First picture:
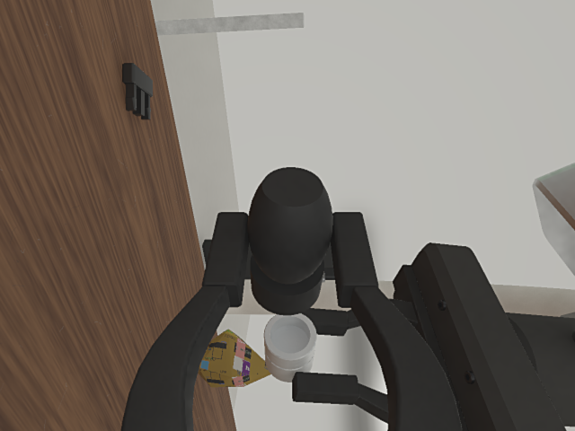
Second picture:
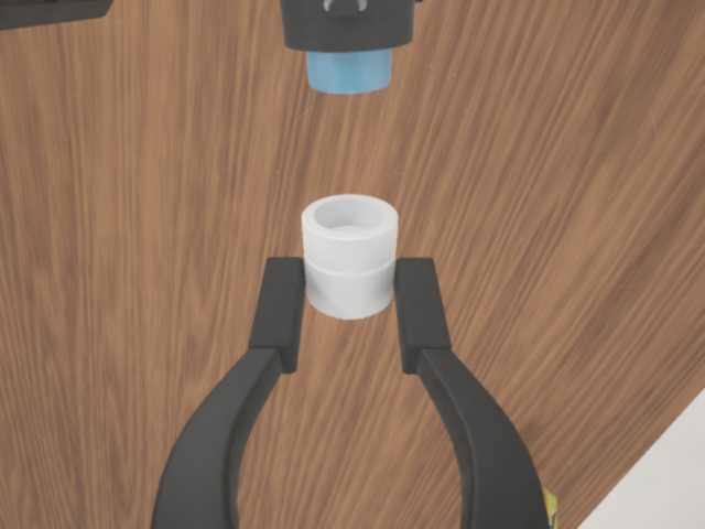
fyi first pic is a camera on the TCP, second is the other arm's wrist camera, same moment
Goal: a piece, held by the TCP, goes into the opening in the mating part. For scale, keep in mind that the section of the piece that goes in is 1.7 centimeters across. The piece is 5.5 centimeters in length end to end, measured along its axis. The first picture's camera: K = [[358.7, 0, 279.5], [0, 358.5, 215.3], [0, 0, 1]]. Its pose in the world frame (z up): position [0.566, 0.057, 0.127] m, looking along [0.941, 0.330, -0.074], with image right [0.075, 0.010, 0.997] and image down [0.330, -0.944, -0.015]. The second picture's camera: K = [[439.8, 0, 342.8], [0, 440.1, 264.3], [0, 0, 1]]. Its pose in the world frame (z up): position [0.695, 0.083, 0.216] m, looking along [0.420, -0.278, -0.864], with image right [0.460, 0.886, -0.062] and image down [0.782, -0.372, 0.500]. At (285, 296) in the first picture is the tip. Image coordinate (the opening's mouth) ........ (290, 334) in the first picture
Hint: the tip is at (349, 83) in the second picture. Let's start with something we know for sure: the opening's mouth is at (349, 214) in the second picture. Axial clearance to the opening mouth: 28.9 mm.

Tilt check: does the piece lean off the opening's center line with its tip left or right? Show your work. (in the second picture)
Tip at (349, 83)
10 mm back along its center line: (348, 29)
If it were straight, that would be at (349, 29)
The difference has a component of 1.5 px left
At about 5.14 px/mm, that's 1.5 / 5.14 = 0.3 mm
Its tail end leans asin(0.3 / 10) = 2° that way, so its tip points right
Answer: Right

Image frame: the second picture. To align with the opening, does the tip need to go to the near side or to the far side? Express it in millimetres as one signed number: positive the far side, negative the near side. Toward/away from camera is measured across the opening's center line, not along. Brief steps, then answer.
The second picture: tip at (349, 83), opening at (349, 214)
The first picture: tip at (285, 296), opening at (290, 334)
Let g be the gap along the axis, d the offset away from the second picture's camera, and s the offset to the right in the second picture
s ≈ -0.1 mm
In the second picture it looks 26.9 mm out along the axis: 0.89 g + 0.46 d = 26.9
In the first picture it looks -2.7 mm across the axis (right is positive): -1.0 d - 0.07 s = -2.7
Solving: g = 28.8 mm, d = 2.7 mm
Answer: -2.7
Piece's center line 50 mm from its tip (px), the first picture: (291, 198)
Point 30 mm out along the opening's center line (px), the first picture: (292, 294)
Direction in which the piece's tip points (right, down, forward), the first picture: [-0.03, 0.71, 0.71]
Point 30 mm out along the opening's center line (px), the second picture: (350, 80)
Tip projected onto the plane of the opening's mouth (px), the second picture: (349, 209)
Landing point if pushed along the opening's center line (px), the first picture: (284, 334)
